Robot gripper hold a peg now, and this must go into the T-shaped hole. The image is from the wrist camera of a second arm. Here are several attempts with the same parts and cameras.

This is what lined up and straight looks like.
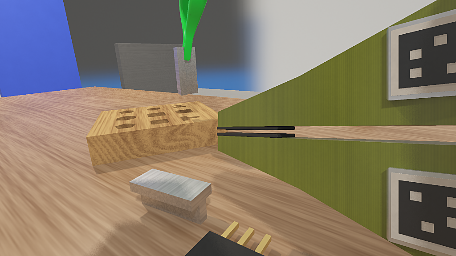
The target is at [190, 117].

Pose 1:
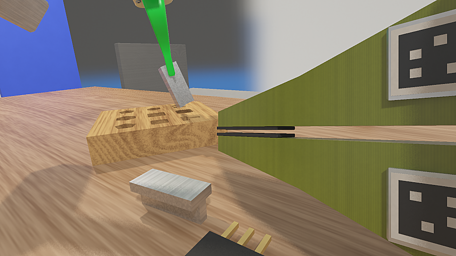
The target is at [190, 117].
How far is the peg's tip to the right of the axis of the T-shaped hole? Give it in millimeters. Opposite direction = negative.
-3.2

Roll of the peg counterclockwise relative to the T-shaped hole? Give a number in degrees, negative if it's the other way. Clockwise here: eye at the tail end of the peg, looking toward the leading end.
4

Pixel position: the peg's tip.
[186, 103]

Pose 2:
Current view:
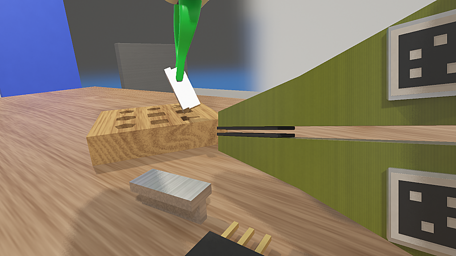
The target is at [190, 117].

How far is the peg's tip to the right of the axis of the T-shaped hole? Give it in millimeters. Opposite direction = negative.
2.0

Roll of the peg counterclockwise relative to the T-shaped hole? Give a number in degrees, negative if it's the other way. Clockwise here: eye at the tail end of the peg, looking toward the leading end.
-7

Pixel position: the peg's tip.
[192, 108]

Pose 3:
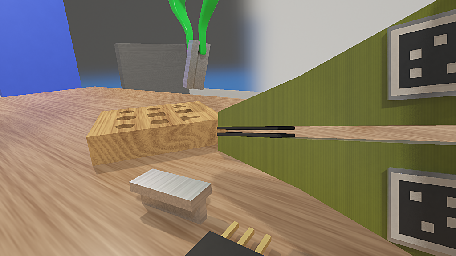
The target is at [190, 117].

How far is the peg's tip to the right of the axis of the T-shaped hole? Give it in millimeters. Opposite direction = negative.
4.8

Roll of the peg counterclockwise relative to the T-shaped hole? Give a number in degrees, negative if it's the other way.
-1

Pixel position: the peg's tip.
[193, 88]

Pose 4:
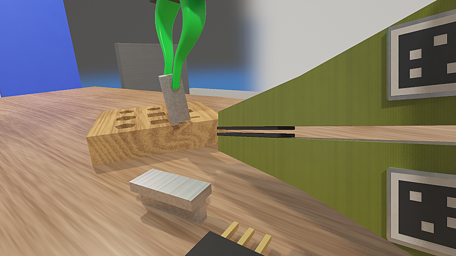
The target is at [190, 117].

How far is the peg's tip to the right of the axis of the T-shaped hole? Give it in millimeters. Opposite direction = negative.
-9.2

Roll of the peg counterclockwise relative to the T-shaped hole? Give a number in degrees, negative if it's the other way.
0

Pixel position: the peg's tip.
[180, 121]

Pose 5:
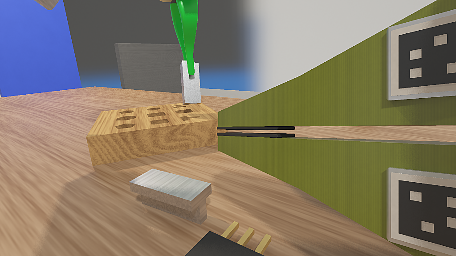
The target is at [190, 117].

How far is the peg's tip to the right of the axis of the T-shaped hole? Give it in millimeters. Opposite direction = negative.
2.7

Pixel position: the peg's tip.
[192, 103]
